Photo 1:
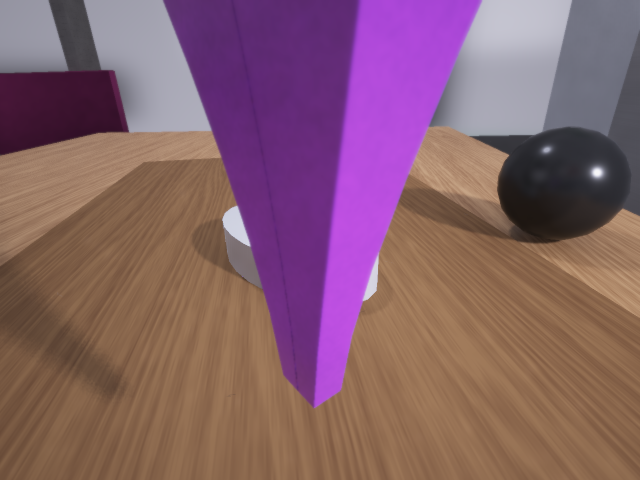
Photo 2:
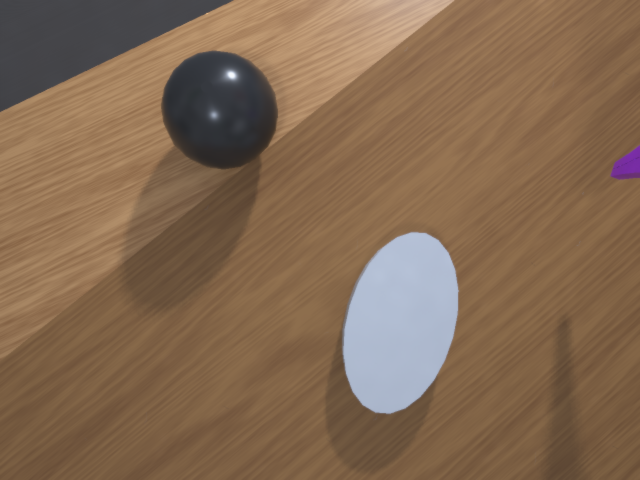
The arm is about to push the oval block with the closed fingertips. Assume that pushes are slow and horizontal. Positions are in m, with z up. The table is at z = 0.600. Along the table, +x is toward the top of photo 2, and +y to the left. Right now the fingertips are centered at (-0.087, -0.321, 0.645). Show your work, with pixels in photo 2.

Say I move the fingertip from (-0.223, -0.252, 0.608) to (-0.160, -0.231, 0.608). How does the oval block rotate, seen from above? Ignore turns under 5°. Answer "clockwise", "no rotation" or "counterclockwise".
Center of mass: (398, 319)
Path: (460, 432) to (418, 315)
Looking along the push, its line passes 0.012 m right of the center of mass.
Pushing on the right turns it counterclockwise.
Answer: counterclockwise
